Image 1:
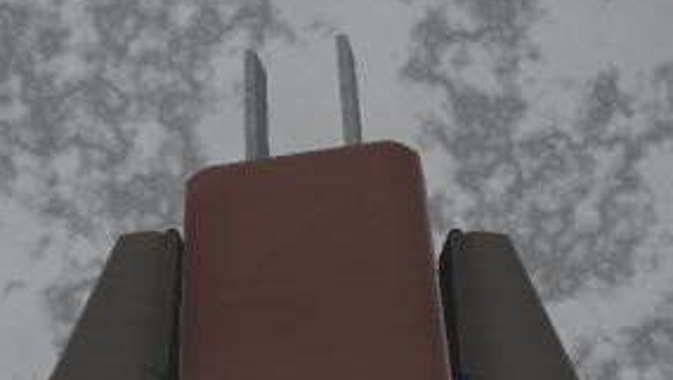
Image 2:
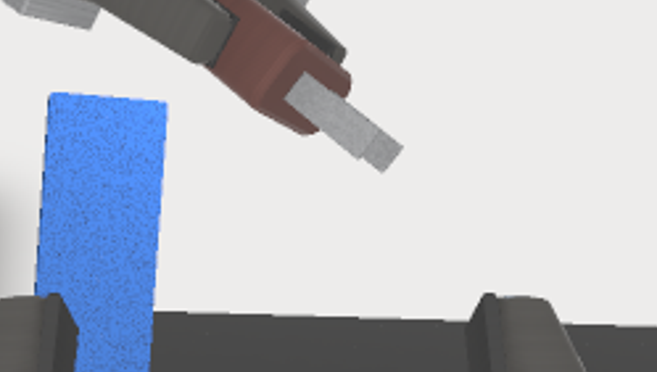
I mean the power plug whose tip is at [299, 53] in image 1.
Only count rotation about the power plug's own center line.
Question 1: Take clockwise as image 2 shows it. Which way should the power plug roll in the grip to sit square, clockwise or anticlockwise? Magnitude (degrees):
anticlockwise, 12.2°

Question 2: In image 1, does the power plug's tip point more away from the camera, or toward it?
away
